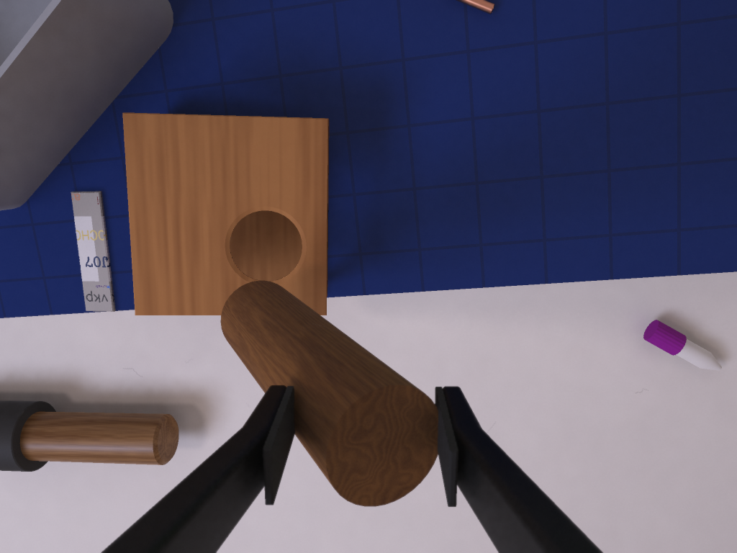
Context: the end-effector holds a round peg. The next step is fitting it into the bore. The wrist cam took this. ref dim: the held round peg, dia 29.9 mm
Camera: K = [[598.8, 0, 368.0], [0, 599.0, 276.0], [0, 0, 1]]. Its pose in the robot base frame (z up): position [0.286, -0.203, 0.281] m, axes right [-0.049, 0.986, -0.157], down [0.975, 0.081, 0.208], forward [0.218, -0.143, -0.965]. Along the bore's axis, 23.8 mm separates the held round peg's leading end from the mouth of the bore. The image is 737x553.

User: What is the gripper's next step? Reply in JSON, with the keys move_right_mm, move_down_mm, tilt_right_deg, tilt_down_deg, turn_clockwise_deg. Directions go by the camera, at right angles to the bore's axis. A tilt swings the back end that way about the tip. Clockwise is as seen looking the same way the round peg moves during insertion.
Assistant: {"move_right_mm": 1.5, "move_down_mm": -24.0, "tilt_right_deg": -21, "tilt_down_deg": -1, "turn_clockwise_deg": 0}
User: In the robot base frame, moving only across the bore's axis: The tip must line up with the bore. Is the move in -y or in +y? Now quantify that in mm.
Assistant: +y, 0.3 mm
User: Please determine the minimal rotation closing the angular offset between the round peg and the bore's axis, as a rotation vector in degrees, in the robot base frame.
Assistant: [21, 0, 0]
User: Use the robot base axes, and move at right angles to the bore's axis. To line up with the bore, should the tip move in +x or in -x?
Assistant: -x
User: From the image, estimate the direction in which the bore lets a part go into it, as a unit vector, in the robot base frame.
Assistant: [0.01, -0.24, -0.97]
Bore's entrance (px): (265, 246)
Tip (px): (259, 317)
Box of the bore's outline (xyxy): [229, 211, 301, 281]
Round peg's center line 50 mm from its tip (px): (301, 360)
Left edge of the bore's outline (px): (229, 247)
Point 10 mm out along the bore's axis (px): (263, 250)
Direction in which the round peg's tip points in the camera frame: [-0.43, -0.21, 0.88]
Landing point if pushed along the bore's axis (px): (264, 302)
